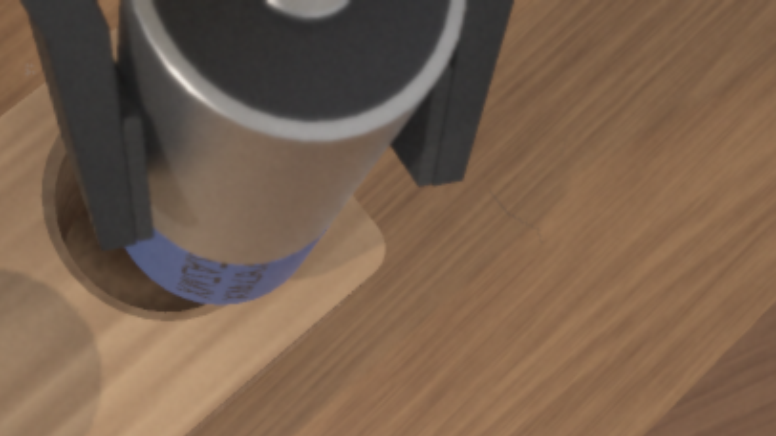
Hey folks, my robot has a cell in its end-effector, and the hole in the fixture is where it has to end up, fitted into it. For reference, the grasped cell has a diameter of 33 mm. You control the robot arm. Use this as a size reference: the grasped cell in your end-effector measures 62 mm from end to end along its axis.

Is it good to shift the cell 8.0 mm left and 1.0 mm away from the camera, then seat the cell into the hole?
Yes. It's already straight, so go ahead.

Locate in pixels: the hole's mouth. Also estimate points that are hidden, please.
(163, 202)

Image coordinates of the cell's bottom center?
(216, 200)

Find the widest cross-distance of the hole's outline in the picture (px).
221 px

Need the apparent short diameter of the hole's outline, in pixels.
204 px

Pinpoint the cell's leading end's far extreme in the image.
(244, 102)

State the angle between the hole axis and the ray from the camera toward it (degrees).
20 degrees

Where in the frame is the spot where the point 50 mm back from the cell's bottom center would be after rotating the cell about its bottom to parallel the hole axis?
(280, 27)

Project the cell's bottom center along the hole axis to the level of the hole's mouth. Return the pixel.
(207, 224)
